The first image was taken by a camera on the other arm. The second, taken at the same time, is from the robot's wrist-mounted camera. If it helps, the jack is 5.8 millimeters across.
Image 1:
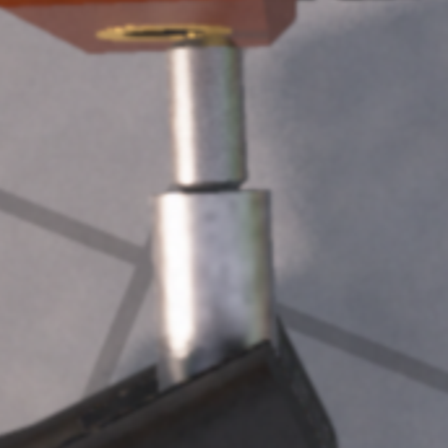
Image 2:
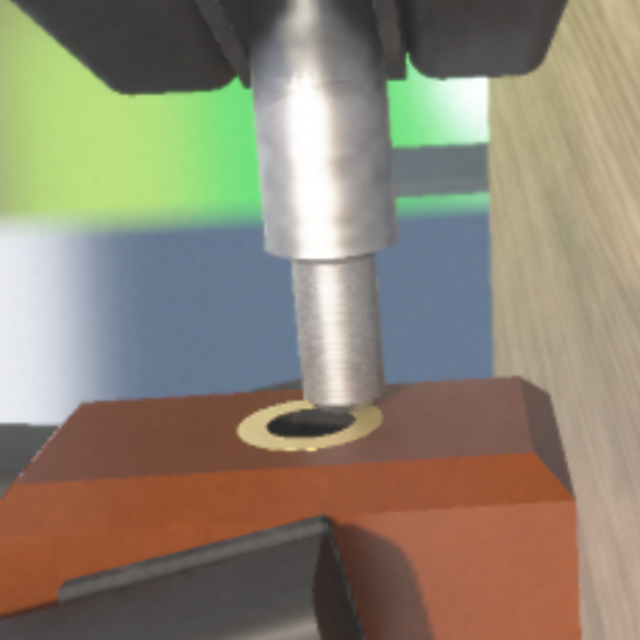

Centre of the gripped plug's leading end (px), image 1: [203, 39]
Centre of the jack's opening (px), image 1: [164, 32]
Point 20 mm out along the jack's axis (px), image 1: [177, 318]
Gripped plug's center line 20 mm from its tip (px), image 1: [216, 317]
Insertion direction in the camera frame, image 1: [-0.05, -1.00, 0.01]
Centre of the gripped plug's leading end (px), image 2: [345, 402]
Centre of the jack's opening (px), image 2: [311, 423]
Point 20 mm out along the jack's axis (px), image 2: [284, 118]
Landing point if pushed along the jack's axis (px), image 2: [345, 408]
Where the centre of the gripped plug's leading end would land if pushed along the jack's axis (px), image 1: [203, 34]
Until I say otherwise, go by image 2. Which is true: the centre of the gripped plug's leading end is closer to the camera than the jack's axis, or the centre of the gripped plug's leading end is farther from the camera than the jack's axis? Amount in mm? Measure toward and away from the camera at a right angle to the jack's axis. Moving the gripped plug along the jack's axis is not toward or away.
Farther, 2.3 mm
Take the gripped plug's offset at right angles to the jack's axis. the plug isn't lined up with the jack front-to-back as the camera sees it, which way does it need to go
forward, toward the camera
